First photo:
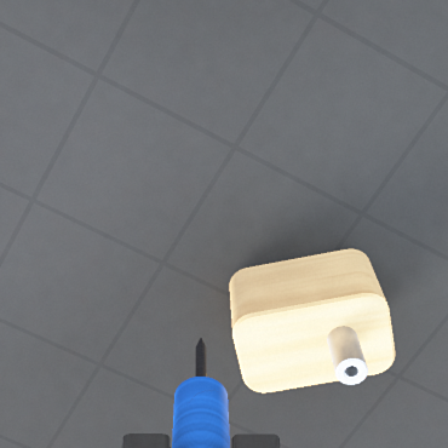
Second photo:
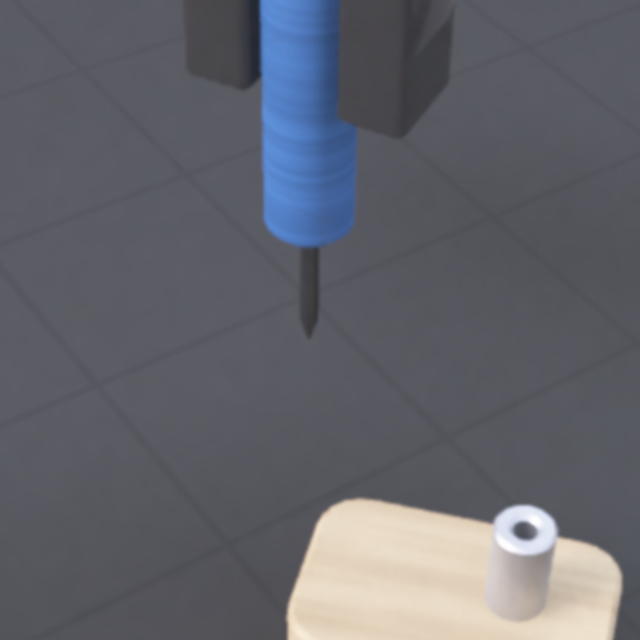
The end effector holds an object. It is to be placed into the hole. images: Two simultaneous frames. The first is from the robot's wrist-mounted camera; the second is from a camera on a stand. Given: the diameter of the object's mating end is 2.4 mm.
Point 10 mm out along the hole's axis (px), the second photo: (534, 471)
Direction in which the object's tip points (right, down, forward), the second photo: [-0.04, 0.69, 0.72]
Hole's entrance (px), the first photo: (352, 372)
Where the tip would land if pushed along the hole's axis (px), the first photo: (200, 326)

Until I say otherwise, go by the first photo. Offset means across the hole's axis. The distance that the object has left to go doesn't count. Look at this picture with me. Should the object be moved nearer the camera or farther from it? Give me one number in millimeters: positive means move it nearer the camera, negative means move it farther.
-19.0 mm
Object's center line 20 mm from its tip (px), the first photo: (201, 398)

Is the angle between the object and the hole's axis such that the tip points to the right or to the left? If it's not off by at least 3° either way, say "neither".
neither
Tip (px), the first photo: (200, 338)
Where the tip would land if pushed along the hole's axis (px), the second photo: (308, 364)

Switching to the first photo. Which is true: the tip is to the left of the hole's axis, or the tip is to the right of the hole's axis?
Left
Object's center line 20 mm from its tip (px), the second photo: (309, 216)
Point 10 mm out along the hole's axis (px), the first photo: (360, 401)
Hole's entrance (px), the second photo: (525, 527)
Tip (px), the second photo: (308, 338)

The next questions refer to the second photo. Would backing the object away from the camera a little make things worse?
Yes

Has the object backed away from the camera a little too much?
Yes
